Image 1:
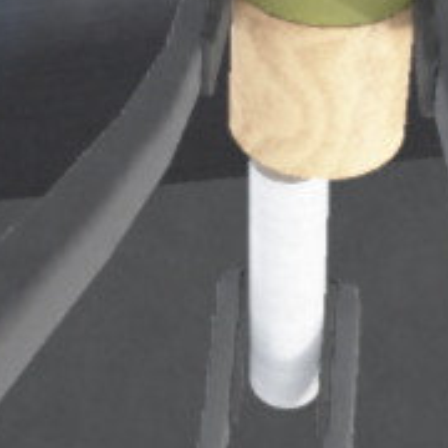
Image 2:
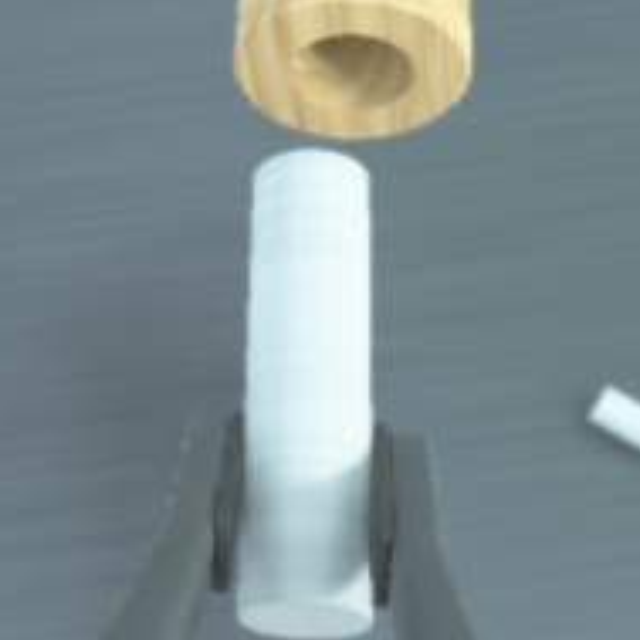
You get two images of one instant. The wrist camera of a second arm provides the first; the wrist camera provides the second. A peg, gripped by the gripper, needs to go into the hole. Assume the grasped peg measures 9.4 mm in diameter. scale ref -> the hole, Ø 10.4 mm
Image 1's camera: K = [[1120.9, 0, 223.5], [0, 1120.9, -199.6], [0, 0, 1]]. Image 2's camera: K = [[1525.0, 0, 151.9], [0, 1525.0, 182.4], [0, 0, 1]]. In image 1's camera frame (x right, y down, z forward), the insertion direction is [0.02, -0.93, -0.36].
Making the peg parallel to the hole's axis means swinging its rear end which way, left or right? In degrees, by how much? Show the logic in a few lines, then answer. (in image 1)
Tip at (289, 156)
30 mm back along its center line: (286, 341)
If it were straight, that would be at (279, 348)
The difference has a component of 6.1 px right
At about 7.8 px/mm, that's 6.1 / 7.8 = 0.8 mm
Its rear end leans asin(0.8 / 30) = 2° that way, so its tip points left
=> 2° left

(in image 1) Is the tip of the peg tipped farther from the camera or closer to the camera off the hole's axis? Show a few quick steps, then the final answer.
Tip at (289, 156)
30 mm back along its center line: (286, 341)
If it were straight, that would be at (279, 348)
The difference has a component of 7.2 px farther from the camera
At about 6.26 px/mm, that's 7.2 / 6.26 = 1.2 mm
Its rear end leans asin(1.2 / 30) = 2° that way, so its tip points closer to the camera
=> closer

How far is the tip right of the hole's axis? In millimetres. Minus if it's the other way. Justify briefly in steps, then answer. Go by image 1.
Tip at (289, 156), hole at (315, 123)
Gap along the axis ≈ 8.1 mm
Pushed straight in, it lands at (291, 99)
Its miss has a component of 25.1 px left
Scale that way ≈ 8.78 px/mm
Offset = 25.1 / 8.78 = 2.9 mm
=> -2.9

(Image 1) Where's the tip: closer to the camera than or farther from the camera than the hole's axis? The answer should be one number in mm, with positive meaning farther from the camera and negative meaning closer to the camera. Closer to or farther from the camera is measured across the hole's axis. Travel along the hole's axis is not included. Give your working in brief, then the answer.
Image 1: tip at (289, 156), hole at (315, 123)
Image 2: tip at (310, 181), hole at (351, 73)
Let g be the gap along the axis, d the offset away from image 1's camera, and s the offset to the right in image 1
s ≈ -2.9 mm
In image 1 it looks 4.0 mm out along the axis: 0.8 g - 0.6 d - 0.01 s = 4.0
In image 2 it looks 8.9 mm out along the axis: 0.79 g + 0.61 d + 0.03 s = 8.9
Solving: g = 8.1 mm, d = 4.2 mm
=> 4.2
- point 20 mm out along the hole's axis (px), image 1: (307, 263)
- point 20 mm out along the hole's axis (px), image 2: (345, 283)
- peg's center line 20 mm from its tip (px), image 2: (307, 406)
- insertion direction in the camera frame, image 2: [0.09, -0.83, 0.55]
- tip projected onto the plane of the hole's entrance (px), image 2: (314, 102)
